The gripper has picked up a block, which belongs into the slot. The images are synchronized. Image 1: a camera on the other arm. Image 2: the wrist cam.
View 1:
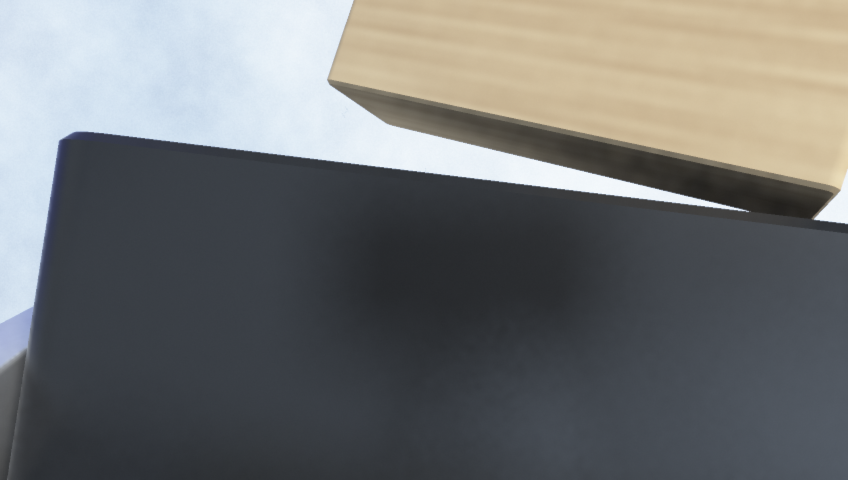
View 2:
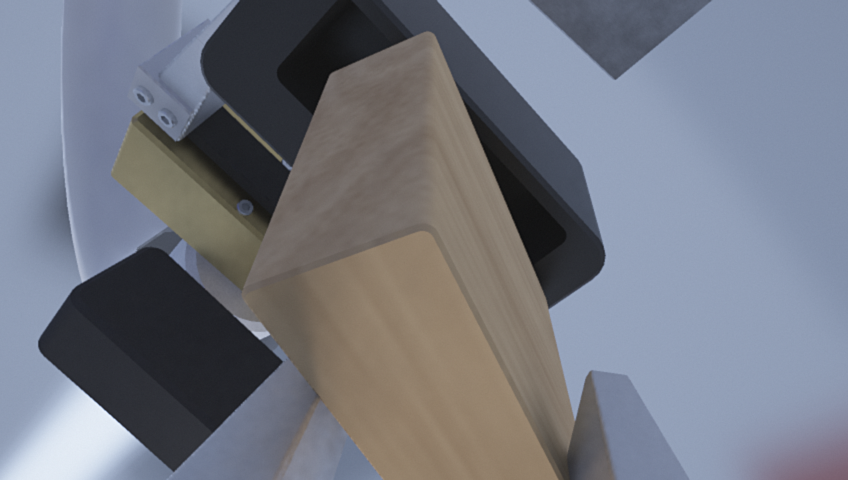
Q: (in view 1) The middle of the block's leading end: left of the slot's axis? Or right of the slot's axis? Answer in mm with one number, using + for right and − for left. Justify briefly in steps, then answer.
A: Leading end at (551, 149), slot at (480, 203)
Gap along the axis ≈ 7.8 mm
Pushed straight in, it lands at (543, 211)
Its miss has a component of 63.7 px right
Scale that way ≈ 8.07 px/mm
Offset = 63.7 / 8.07 = 7.9 mm
=> 7.9
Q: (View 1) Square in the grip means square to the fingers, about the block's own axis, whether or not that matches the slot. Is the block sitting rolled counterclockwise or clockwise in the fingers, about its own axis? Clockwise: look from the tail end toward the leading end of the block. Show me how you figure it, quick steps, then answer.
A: Across its leading end, its midline runs from (359, 105) to (818, 210)
Square in the fingers, that would run from (415, 136) to (804, 172)
So it's rolled about 27° counterclockwise
=> counterclockwise
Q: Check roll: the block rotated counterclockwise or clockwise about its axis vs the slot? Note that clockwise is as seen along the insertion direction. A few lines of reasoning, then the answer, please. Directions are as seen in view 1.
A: Across its leading end, its midline runs from (359, 105) to (818, 210)
Matched to the slot, that would run from (330, 80) to (784, 222)
So it's rolled about 21° clockwise
=> clockwise
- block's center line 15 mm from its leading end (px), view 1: (588, 36)
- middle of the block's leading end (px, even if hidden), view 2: (449, 201)
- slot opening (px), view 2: (425, 157)
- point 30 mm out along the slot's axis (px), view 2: (397, 222)
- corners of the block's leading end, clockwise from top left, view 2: (329, 76), (430, 31), (545, 301), (464, 326)
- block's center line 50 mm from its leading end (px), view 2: (459, 423)
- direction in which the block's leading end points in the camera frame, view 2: [0.01, -0.56, 0.83]
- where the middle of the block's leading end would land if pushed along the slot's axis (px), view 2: (454, 186)
